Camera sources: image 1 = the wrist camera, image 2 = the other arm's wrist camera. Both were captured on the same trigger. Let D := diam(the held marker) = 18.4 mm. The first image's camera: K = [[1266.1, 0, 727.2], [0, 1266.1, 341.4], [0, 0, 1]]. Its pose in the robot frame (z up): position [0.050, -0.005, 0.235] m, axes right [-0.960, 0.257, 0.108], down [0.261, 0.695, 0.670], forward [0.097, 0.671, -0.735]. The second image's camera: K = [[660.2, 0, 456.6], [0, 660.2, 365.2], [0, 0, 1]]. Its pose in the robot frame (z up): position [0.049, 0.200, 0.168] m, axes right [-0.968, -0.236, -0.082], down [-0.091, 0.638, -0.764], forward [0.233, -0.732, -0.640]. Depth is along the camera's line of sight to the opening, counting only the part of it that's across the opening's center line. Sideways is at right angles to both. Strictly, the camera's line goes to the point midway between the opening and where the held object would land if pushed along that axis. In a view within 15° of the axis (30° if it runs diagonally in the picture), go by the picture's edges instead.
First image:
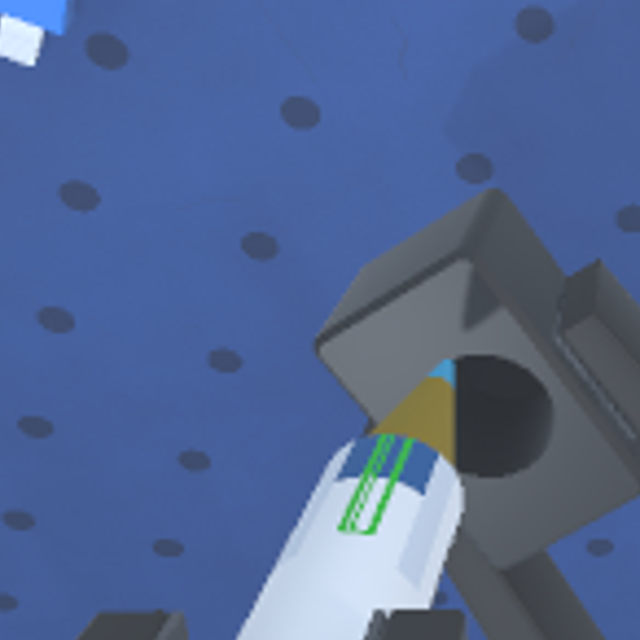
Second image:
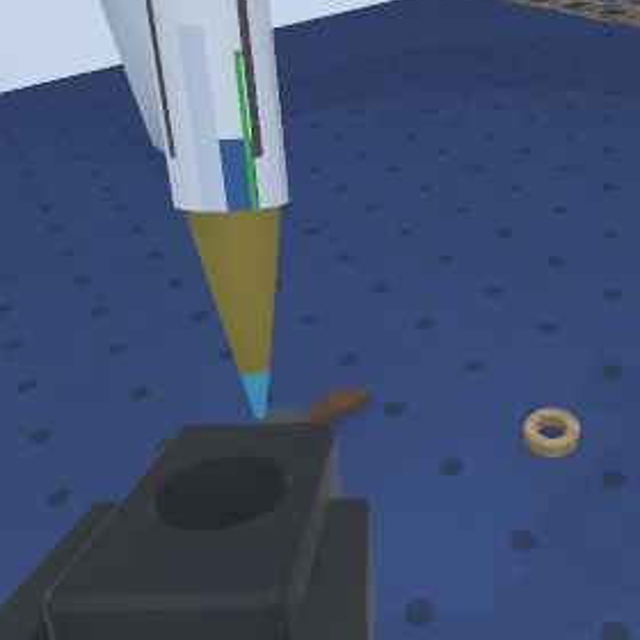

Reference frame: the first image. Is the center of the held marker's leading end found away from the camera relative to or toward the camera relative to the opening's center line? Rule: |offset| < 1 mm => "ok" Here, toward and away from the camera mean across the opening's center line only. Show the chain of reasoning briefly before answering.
The first image: leading end at (447, 363), opening at (485, 417)
The second image: leading end at (260, 416), opening at (222, 489)
Let g be the gap along the axis, d the offset away from the first image's camera, and s the offset to the right in the first image
s ≈ -8.8 mm
In the first image it looks -6.4 mm out along the axis: 0.49 g + 0.87 d + 0.04 s = -6.4
In the second image it looks 12.2 mm out along the axis: 0.86 g - 0.13 d - 0.49 s = 12.2
Solving: g = 7.5 mm, d = -11.2 mm
Answer: Toward
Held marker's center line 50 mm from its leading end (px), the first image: (375, 537)
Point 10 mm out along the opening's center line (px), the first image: (476, 446)
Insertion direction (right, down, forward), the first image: [-0.02, -0.42, 0.91]
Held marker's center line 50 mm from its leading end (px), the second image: (224, 140)
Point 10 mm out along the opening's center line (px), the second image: (214, 439)
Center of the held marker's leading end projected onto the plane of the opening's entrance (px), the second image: (264, 450)
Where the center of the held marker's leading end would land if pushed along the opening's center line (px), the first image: (455, 344)

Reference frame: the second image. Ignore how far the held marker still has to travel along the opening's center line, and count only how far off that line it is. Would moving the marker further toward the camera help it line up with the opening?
Yes

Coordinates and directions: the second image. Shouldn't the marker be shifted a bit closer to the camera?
Yes

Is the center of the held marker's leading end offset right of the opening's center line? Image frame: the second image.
Yes

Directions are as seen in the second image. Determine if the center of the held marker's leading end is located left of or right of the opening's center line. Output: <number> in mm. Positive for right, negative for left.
8.3
